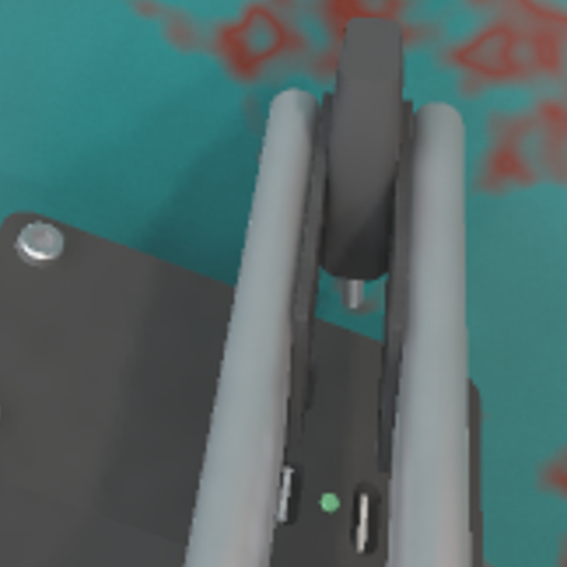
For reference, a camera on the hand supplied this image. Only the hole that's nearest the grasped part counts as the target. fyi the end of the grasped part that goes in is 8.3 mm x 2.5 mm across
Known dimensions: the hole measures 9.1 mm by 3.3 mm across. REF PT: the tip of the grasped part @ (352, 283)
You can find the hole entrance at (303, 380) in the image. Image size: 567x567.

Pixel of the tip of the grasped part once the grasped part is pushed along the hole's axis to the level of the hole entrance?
(304, 375)
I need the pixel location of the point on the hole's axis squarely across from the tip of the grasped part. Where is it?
(351, 287)
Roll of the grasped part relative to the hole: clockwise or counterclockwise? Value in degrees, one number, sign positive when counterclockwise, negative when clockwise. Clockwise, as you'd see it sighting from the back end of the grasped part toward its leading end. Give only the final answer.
+1
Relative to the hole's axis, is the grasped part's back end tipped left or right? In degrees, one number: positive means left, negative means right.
+17
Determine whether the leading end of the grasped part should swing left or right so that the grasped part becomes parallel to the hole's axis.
Left
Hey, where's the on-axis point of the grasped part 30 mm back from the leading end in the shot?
(370, 72)
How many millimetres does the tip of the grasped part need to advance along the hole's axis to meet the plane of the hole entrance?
16 mm
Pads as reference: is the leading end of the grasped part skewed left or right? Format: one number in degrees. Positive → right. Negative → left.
0
